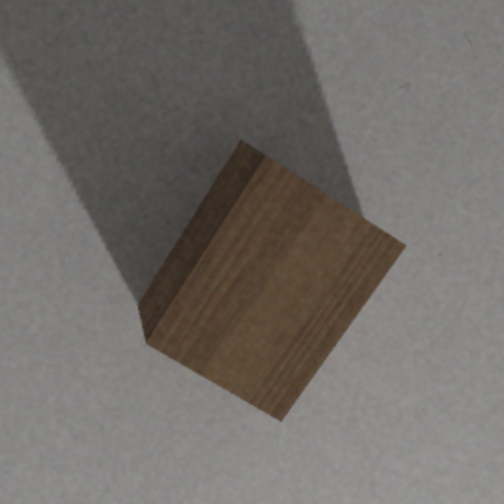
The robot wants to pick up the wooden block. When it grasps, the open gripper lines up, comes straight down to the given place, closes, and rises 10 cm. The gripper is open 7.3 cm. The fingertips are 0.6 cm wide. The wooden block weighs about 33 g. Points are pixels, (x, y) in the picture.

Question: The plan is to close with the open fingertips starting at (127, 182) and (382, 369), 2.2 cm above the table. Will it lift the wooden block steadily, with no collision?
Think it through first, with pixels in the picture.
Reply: Way in: clear.
The fingers overlap it by 1.2 cm from their tips.
Width at the pads: 3.5 cm
Once gripped, the pads press on it about 5° from head-on.
Weight: about 33 g
Center of mass: (260, 277), 0.1 cm horizontally from the middle of where it's gripped
The pads can hold that.
Answer: Yes.
